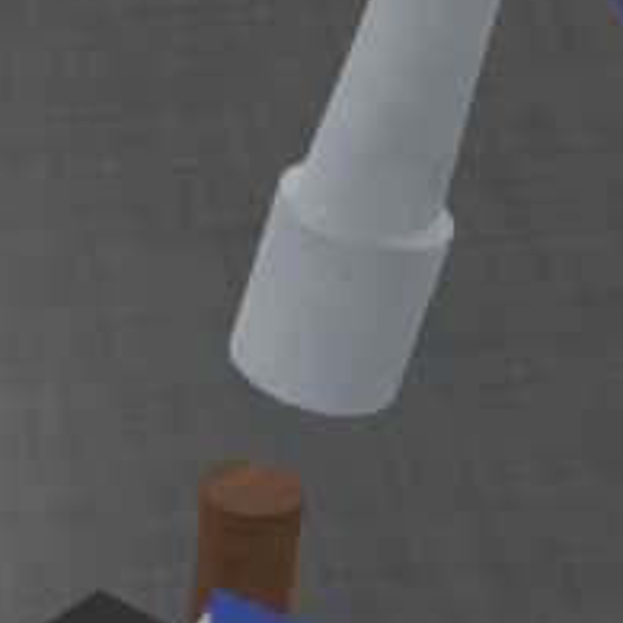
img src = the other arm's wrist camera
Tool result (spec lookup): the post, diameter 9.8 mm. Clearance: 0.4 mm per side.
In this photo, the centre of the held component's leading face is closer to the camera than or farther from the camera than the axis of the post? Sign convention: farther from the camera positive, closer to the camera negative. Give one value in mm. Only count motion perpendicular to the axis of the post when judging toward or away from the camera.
-3

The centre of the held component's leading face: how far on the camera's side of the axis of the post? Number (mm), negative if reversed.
3

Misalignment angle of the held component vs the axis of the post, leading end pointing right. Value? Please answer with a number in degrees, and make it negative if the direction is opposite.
-9.8

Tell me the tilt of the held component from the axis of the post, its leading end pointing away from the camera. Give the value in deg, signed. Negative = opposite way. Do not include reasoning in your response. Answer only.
0.2

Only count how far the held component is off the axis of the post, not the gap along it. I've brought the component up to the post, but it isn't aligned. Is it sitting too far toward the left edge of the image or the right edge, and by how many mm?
The right edge, 4 mm

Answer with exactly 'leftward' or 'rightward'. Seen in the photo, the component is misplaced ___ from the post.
rightward
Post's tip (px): [252, 487]
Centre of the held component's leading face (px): [311, 369]
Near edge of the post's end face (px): [249, 514]
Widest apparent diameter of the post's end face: 103 px
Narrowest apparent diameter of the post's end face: 54 px
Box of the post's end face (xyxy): [201, 460, 304, 515]
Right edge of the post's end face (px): [304, 493]
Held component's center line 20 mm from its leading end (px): [378, 172]
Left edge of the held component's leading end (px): [229, 346]
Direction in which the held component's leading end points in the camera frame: [-0.22, 0.84, 0.49]
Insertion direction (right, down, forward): [-0.06, 0.88, 0.48]

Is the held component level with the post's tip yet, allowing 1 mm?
No
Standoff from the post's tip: 15 mm
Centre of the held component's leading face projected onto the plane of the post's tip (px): [293, 511]
